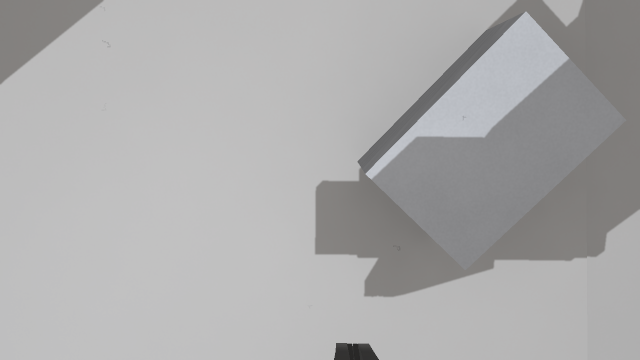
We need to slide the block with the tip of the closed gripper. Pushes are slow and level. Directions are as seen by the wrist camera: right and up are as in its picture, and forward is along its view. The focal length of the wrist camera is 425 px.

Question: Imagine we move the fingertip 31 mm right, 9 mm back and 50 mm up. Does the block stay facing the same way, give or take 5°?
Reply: Yes.

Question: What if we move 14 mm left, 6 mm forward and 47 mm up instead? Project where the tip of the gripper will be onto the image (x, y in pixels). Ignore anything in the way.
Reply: (306, 197)

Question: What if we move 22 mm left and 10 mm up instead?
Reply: (281, 317)

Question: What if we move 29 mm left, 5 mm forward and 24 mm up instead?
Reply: (259, 270)
